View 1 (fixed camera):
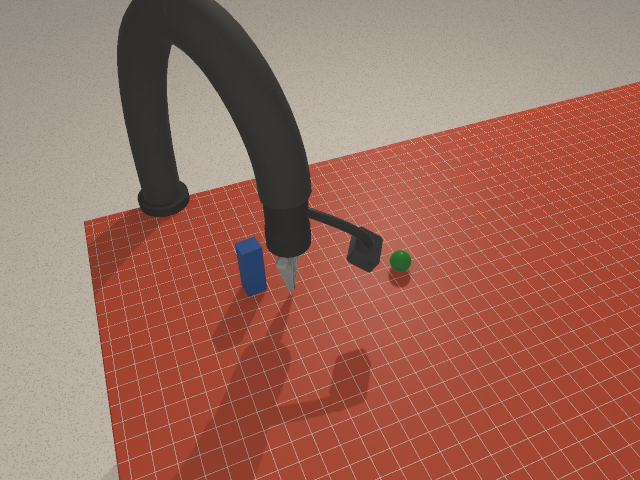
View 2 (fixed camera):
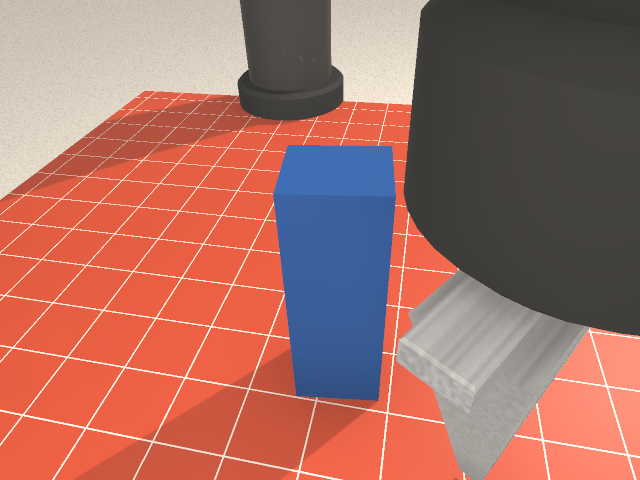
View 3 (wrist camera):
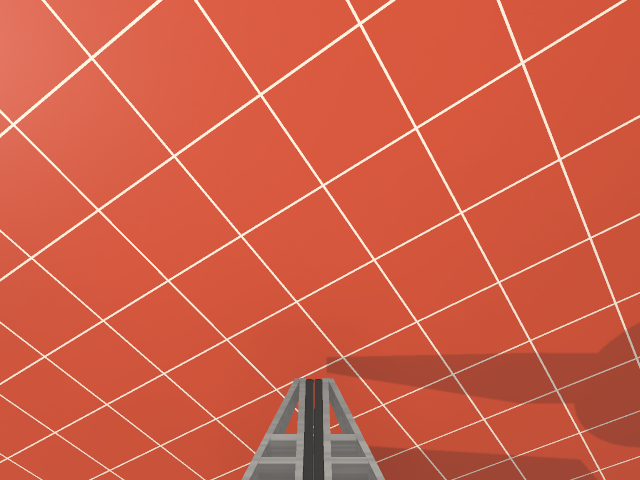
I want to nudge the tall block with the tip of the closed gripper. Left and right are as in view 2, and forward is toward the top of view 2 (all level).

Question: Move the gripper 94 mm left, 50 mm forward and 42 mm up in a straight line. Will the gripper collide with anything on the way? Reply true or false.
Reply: true
